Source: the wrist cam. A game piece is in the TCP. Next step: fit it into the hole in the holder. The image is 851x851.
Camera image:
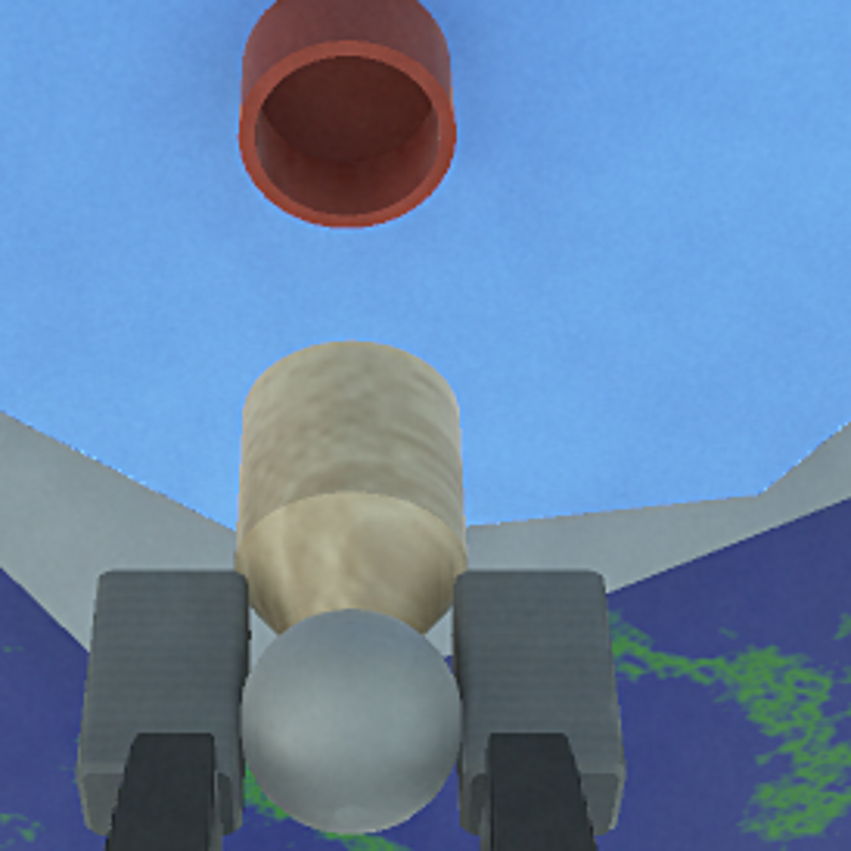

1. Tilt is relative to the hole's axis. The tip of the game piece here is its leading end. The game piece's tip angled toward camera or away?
toward
